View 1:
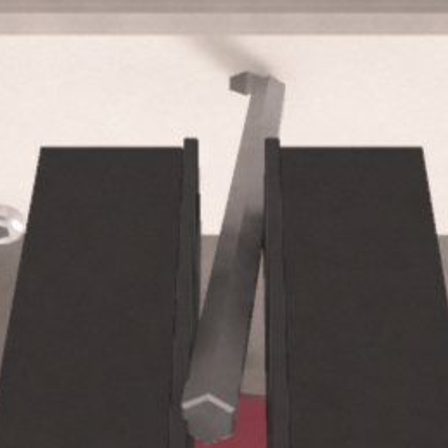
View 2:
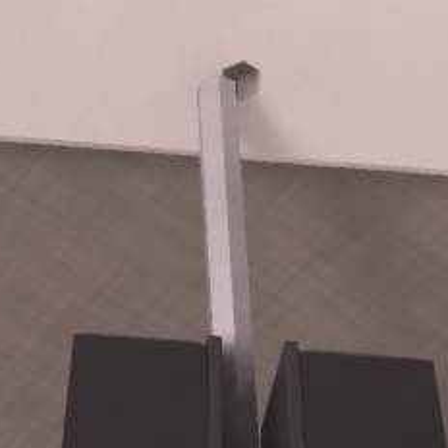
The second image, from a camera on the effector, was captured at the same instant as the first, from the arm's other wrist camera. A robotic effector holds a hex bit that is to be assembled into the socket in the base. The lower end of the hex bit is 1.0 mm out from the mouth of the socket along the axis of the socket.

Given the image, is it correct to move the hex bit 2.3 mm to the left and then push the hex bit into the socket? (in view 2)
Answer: No. That move goes the wrong way. Swing the hex bit's back end 31° toward the viewer, pivoting on its leading end. Move the hex bit 2.3 mm to the right. Then guide it straight in.
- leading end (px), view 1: (269, 91)
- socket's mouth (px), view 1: (246, 83)
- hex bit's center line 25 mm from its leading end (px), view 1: (248, 205)
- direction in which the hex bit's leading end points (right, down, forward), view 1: [0.09, -0.35, 0.93]
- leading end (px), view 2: (215, 84)
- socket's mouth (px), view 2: (240, 81)
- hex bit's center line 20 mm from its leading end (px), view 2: (228, 289)
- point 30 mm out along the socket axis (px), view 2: (257, 284)
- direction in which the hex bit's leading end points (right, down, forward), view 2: [-0.03, -0.95, 0.32]
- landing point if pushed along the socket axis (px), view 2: (215, 79)
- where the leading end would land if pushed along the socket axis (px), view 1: (269, 83)
